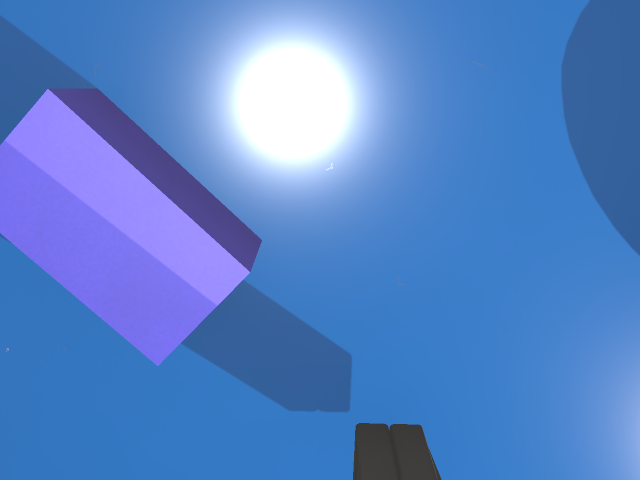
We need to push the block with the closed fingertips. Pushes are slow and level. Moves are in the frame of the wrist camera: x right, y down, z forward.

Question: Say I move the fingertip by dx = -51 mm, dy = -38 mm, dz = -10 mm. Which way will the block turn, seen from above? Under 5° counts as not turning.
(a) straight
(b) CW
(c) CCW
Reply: b

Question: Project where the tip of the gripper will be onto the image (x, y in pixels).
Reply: (166, 297)

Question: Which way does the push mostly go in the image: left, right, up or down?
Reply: left

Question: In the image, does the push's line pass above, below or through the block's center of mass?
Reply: Below it
